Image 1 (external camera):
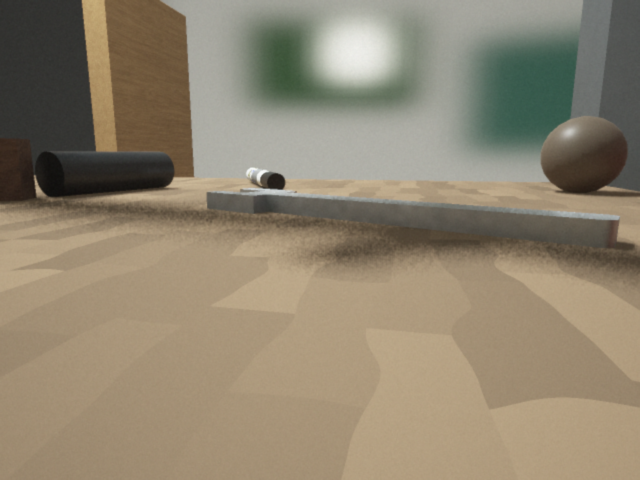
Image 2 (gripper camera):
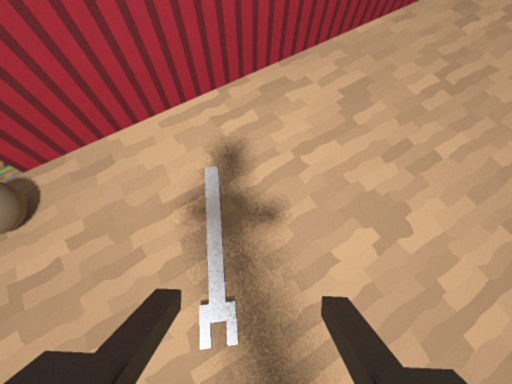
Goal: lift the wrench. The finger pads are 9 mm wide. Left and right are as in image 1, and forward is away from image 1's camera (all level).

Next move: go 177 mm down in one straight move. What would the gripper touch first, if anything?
The wrench
